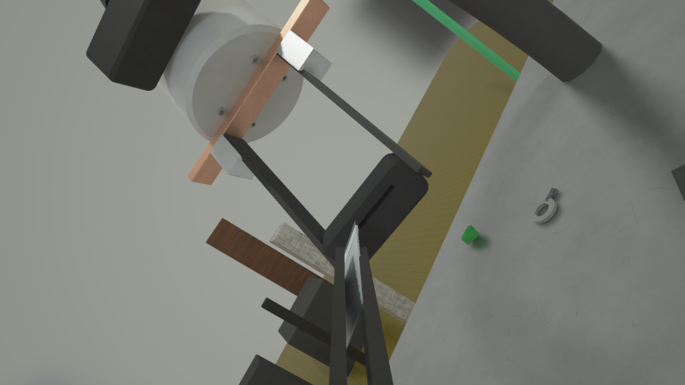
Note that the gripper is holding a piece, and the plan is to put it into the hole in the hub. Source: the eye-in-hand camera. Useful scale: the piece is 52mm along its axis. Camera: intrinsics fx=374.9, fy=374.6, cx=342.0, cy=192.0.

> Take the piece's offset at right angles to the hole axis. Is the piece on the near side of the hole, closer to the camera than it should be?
No
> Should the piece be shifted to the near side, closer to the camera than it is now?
Yes
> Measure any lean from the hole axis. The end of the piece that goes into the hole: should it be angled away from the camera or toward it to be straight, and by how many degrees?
Away from the camera, 4°
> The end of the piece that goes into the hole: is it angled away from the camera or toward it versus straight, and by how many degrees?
Toward the camera, 4°
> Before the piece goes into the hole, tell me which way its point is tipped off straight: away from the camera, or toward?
Toward
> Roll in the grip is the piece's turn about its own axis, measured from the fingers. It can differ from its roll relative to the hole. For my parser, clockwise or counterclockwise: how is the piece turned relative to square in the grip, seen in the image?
clockwise
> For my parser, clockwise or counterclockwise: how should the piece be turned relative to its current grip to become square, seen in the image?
counterclockwise
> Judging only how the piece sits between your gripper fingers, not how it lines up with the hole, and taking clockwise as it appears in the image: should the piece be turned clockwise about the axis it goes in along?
No
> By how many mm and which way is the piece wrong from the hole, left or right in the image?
12.8 mm left
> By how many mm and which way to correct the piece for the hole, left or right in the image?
12.8 mm right
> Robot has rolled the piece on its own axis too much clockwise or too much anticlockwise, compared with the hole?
anticlockwise
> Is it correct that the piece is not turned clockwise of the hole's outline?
Yes
